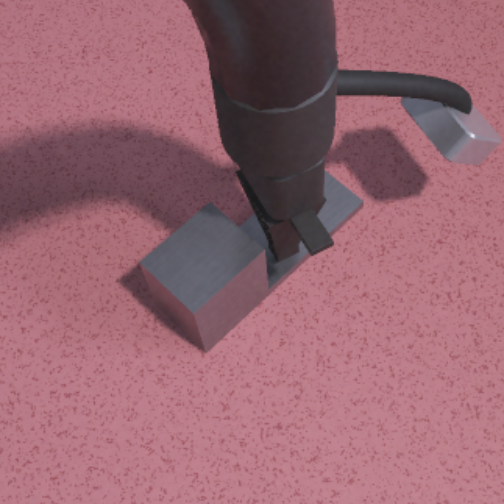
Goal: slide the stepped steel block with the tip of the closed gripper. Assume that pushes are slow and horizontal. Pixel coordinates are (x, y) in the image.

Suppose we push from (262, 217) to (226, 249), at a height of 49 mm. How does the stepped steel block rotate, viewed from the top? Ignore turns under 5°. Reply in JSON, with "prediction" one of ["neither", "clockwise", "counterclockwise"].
{"prediction": "neither"}
